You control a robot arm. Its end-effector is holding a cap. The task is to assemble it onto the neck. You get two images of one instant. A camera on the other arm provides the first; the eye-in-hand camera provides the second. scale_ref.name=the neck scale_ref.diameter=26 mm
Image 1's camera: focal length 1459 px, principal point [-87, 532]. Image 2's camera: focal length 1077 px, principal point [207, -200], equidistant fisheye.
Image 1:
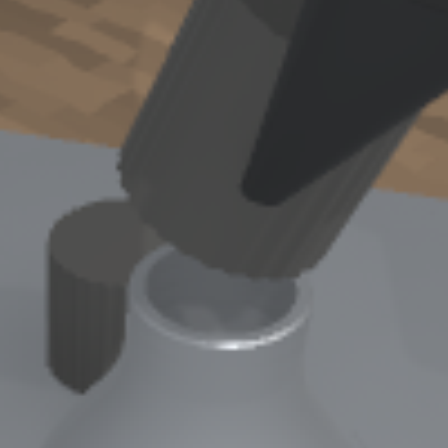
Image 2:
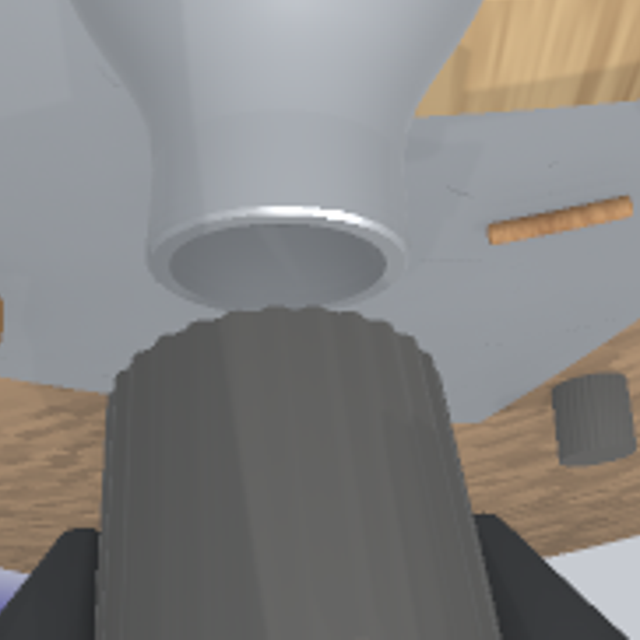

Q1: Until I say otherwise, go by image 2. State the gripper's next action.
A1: Swing the cap's tail end 4° left and 20° farther from the camera, pivoting on its leading end. Move the cap 0.9 mm closer to the camera. Then slide it straight on.

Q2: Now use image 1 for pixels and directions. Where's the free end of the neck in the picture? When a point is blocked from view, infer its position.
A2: [220, 286]

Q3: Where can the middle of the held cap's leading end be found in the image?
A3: [224, 198]

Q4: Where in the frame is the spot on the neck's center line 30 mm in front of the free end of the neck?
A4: [243, 96]

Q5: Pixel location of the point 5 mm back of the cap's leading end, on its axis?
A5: [240, 169]

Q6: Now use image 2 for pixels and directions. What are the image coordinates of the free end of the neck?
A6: [277, 270]

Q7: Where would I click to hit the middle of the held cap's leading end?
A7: [275, 411]

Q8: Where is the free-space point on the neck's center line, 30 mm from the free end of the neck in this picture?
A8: [274, 566]

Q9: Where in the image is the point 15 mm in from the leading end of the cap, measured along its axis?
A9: [287, 546]

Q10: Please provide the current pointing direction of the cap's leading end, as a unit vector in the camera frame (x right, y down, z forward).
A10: [-0.02, -0.36, 0.93]

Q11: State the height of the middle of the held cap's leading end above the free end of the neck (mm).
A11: 14.7

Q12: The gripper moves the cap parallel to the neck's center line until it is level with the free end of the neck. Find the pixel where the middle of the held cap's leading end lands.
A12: [276, 273]

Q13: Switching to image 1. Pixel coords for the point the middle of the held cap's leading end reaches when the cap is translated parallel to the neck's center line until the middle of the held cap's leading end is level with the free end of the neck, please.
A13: [214, 286]

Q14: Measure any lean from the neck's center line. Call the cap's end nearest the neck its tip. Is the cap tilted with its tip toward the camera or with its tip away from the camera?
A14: It's tilted 2° with its tip away from the camera.

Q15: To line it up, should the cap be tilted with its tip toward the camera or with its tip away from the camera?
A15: Tilt it 2° with its tip toward the camera.
